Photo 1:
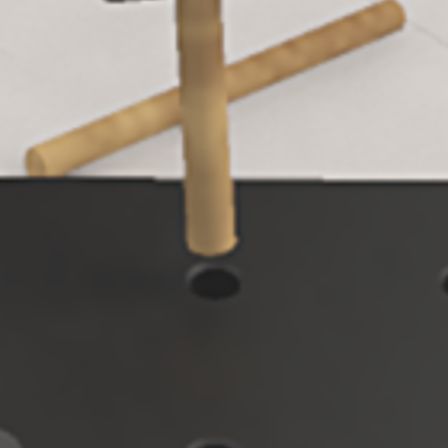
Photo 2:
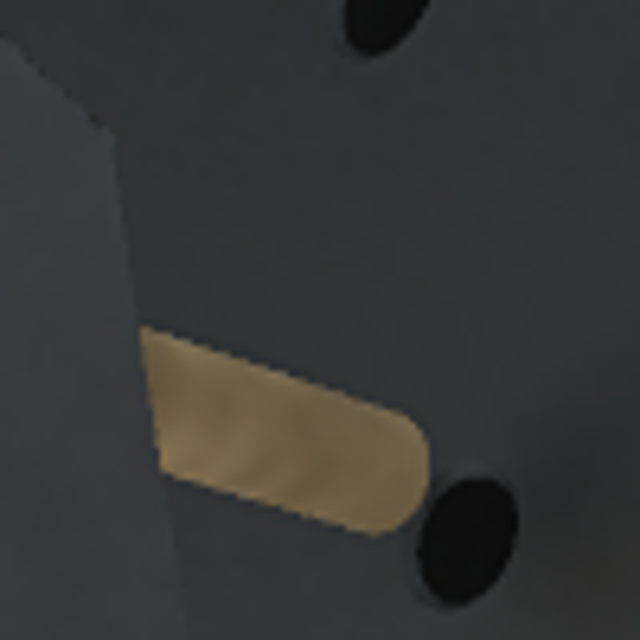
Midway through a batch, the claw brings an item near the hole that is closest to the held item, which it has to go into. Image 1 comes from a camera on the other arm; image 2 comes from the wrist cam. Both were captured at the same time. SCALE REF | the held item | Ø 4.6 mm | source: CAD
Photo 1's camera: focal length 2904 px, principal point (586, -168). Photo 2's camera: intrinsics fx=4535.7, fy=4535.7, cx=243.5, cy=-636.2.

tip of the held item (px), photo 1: (211, 248)
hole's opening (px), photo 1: (214, 280)
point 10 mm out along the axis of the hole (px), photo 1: (218, 201)
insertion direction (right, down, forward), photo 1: [-0.10, 0.85, 0.51]
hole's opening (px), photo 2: (459, 534)
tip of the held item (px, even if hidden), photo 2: (388, 474)
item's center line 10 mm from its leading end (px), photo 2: (239, 427)
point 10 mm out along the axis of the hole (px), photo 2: (289, 450)
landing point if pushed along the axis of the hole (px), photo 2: (465, 513)
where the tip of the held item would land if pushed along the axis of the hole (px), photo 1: (210, 285)
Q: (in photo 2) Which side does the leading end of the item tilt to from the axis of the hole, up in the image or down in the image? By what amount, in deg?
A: up, 5.1°
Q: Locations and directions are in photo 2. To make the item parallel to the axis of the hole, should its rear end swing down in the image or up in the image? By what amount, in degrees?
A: up, 5.1°
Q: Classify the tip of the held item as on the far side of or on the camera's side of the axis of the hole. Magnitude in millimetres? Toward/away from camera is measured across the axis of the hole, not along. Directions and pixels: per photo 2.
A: 0 mm
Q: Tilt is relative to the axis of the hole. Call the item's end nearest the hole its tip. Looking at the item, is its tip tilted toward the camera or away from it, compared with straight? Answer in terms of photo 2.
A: away
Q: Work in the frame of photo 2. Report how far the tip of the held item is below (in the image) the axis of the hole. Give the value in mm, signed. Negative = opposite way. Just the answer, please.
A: -1
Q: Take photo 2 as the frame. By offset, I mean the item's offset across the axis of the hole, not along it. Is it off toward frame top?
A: Yes
